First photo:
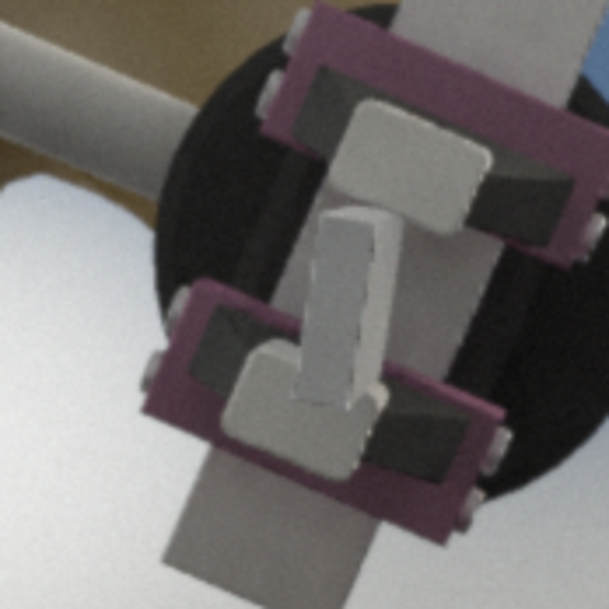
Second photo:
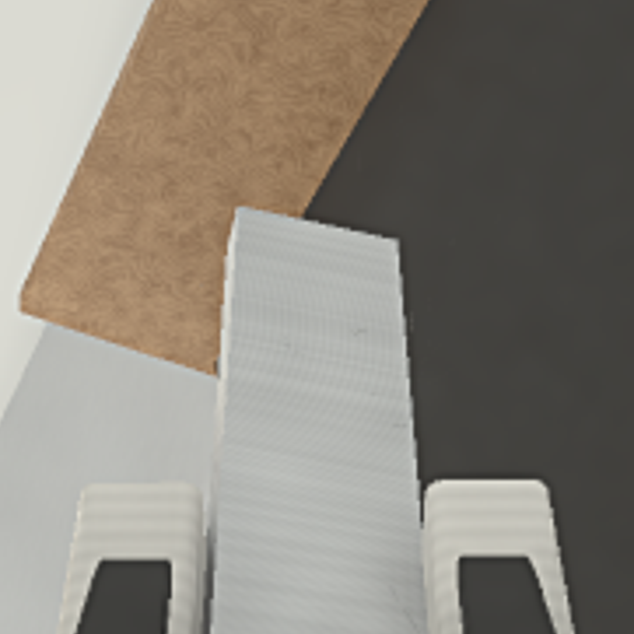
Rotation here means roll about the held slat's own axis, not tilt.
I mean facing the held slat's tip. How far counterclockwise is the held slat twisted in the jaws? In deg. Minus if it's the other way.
15
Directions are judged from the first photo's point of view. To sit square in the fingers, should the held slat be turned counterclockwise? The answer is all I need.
No
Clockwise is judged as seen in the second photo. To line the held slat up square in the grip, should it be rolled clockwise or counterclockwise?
Counterclockwise
